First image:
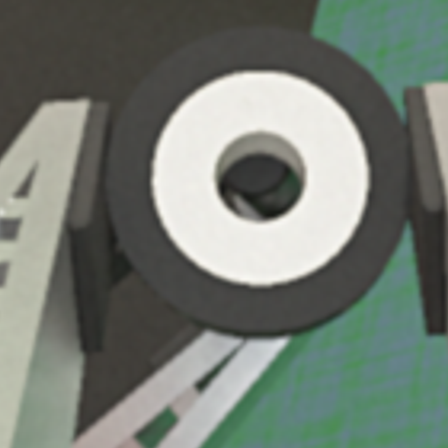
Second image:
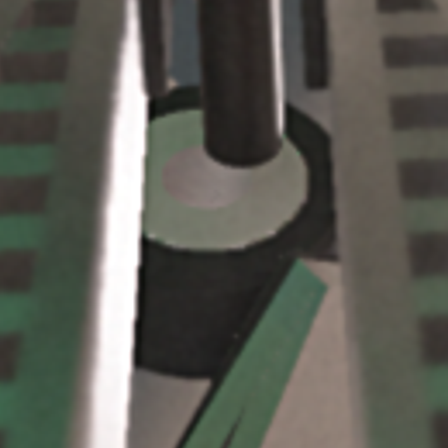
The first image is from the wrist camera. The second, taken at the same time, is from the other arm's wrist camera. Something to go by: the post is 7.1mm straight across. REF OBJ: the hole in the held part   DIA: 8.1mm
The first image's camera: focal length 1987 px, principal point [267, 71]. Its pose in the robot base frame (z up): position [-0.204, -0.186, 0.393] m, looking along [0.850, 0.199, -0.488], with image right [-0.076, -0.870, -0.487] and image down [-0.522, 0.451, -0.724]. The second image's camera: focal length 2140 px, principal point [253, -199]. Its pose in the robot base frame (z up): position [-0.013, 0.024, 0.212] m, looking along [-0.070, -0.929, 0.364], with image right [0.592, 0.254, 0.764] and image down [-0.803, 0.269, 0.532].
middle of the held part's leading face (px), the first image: [260, 196]
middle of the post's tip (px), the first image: [253, 159]
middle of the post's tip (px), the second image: [243, 148]
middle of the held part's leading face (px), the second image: [207, 176]
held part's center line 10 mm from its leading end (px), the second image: [205, 256]
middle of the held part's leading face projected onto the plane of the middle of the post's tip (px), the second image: [206, 161]
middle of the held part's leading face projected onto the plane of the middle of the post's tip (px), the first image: [262, 198]
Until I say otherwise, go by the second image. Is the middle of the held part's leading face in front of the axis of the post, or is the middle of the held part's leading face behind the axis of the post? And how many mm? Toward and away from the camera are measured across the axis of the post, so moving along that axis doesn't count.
1.6 mm in front
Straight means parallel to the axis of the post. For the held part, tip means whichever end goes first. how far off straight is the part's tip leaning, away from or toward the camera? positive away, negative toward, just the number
-6°
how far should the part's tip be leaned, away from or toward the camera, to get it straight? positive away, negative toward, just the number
+6°
